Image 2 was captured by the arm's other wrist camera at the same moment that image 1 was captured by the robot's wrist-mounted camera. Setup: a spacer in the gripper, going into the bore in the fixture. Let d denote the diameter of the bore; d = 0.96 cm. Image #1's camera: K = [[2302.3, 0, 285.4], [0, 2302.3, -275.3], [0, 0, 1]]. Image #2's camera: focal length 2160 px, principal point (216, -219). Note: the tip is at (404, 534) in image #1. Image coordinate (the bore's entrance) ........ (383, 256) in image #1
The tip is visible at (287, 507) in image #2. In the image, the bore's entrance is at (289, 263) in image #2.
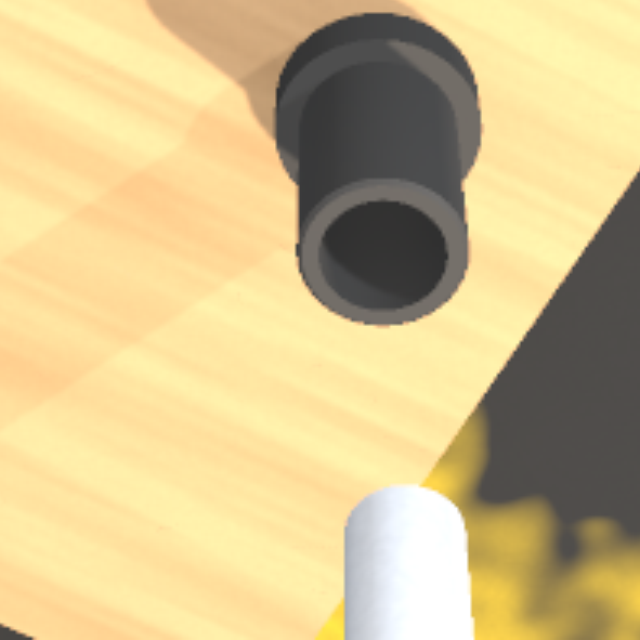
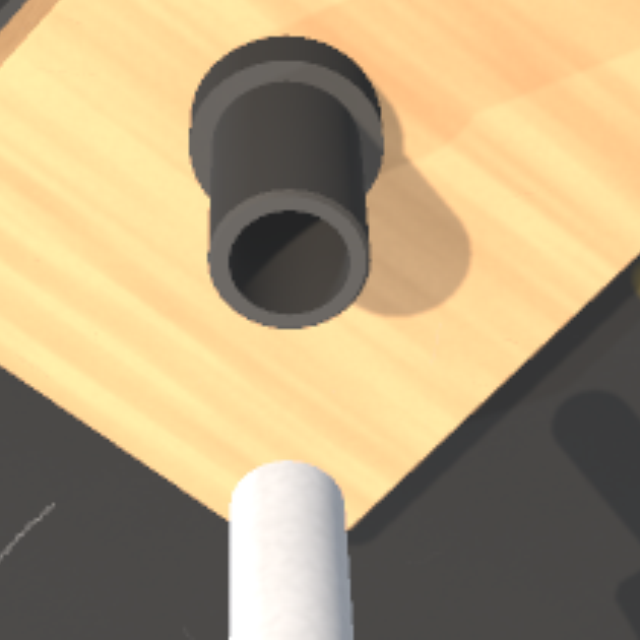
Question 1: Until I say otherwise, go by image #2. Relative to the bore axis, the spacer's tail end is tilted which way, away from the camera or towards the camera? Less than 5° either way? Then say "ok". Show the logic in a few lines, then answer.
If it were straight, the spacer would be seen about 39° from end-on
It's seen about 39° from end-on
Its tail end leans 39 - 39 = 0°
Answer: ok
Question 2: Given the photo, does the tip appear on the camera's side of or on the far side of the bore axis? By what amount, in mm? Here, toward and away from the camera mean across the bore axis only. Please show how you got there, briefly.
Image #2: tip at (287, 507), bore at (289, 263)
Image #1: tip at (404, 534), bore at (383, 256)
Let g be the gap along the axis, d the offset away from image #2's camera, and s the offset to the right in image #2
s ≈ -0.6 mm
In image #2 it looks 15.7 mm out along the axis: 0.55 g + 0.84 d = 15.7
In image #1 it looks 16.9 mm out along the axis: 0.56 g - 0.82 d + 0.15 s = 16.9
Solving: g = 29.5 mm, d = -0.6 mm
Answer: camera's side, 0.6 mm
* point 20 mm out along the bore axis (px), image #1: (390, 428)
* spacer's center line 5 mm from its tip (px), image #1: (407, 591)
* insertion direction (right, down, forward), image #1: [0.02, -0.35, 0.94]
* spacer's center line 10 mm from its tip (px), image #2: (290, 616)
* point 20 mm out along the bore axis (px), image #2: (293, 423)
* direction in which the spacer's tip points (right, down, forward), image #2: [0.01, -0.35, 0.93]
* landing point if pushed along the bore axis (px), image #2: (282, 256)
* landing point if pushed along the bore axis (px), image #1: (392, 262)
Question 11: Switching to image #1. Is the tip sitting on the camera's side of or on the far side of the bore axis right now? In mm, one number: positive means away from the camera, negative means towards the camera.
0.5
